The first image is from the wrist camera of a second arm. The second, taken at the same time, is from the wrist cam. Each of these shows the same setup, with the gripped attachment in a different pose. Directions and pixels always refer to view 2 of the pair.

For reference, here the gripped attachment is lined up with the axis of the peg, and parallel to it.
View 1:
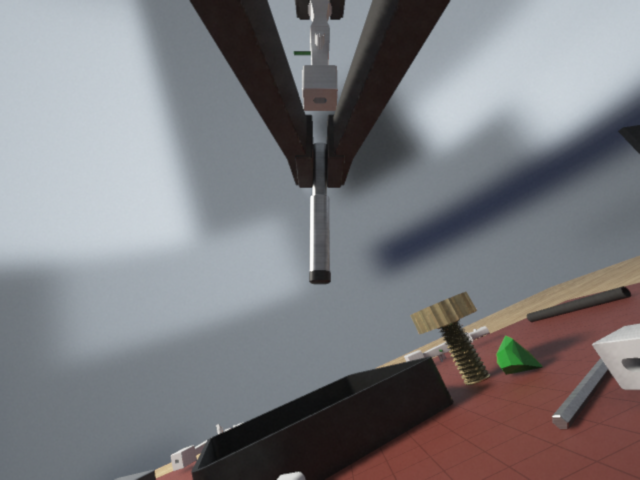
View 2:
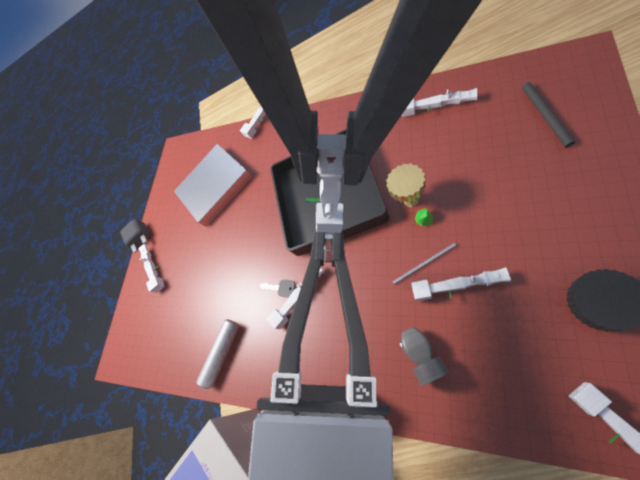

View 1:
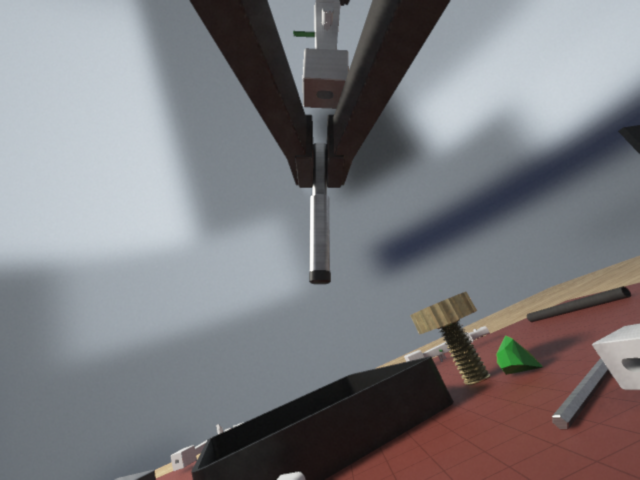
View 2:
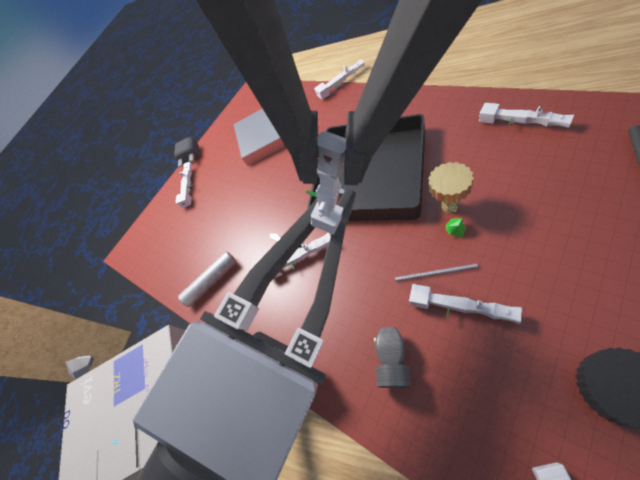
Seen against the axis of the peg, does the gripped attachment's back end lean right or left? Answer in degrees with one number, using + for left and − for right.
-1
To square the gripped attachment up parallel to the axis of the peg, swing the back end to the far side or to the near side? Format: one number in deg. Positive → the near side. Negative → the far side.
-1
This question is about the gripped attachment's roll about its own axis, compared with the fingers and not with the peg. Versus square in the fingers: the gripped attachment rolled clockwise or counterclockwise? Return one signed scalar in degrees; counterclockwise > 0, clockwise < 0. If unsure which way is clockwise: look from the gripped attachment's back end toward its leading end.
-22
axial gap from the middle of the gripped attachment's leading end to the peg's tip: 2.0 mm

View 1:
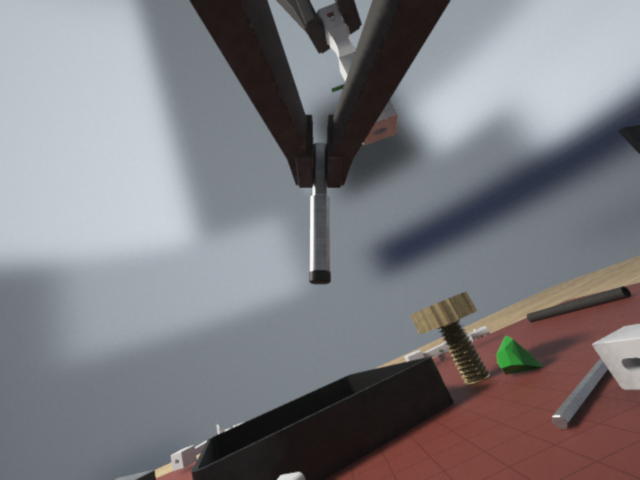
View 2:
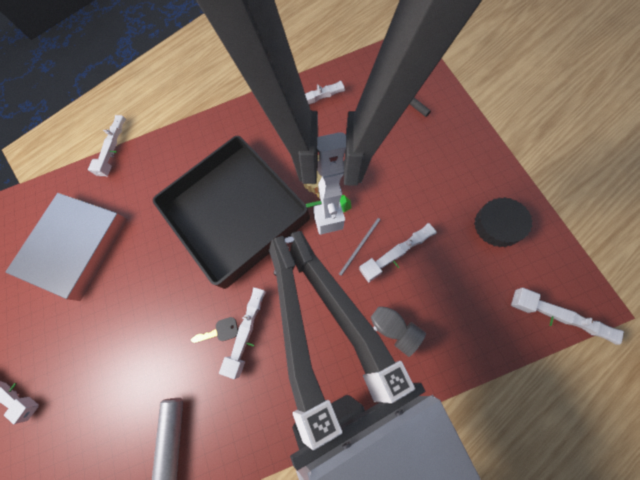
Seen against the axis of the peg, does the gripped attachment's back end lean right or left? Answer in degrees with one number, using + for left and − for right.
+11
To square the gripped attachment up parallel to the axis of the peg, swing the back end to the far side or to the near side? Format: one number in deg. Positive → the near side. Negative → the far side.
-12
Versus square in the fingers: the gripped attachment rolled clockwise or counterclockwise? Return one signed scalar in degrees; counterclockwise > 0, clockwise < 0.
+16
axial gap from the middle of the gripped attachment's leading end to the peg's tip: 8.0 mm

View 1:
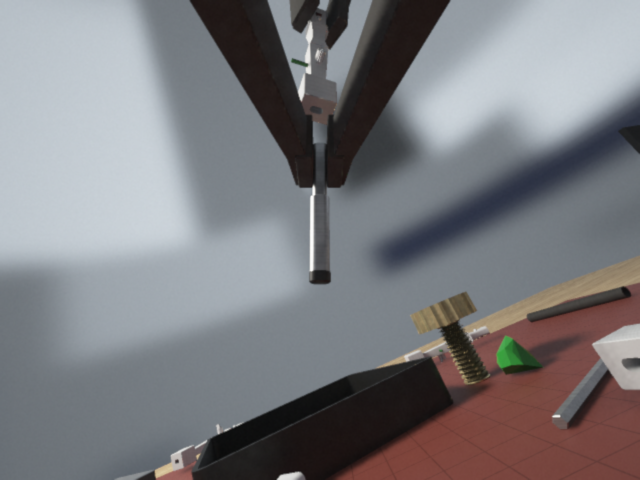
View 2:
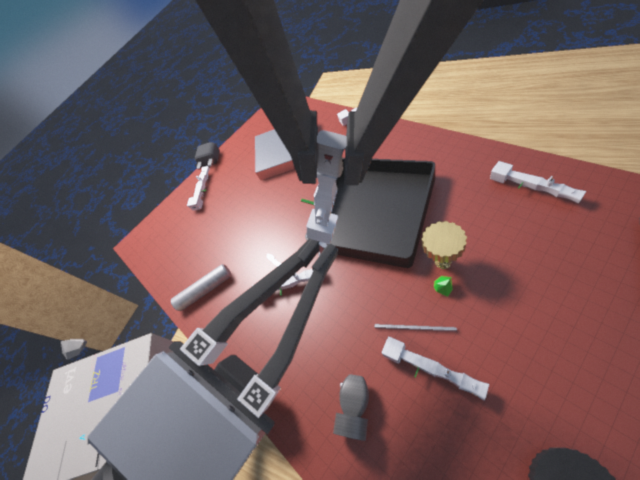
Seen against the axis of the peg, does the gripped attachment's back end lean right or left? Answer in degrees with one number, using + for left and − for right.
-4
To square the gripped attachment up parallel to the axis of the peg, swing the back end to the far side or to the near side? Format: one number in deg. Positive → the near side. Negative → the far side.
+5
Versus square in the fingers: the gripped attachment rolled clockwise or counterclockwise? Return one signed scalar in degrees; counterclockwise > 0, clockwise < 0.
-14
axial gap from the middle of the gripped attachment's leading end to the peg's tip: 20.8 mm

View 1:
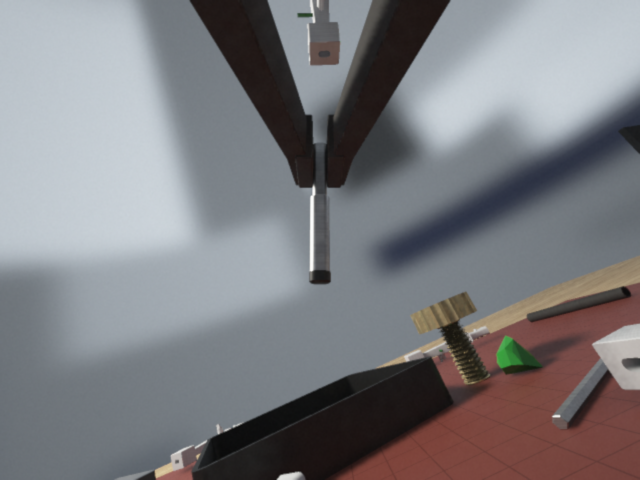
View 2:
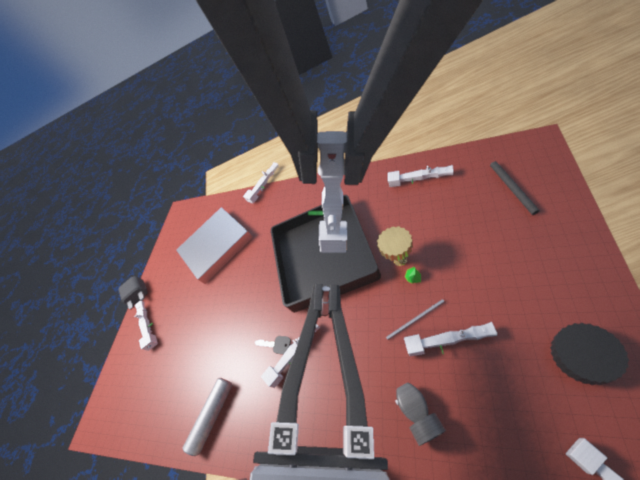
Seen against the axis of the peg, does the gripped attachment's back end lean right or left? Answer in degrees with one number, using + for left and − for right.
+3
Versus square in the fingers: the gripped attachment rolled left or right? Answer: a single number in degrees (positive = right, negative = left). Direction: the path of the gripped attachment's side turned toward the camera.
0
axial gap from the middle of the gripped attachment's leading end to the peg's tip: 64.3 mm
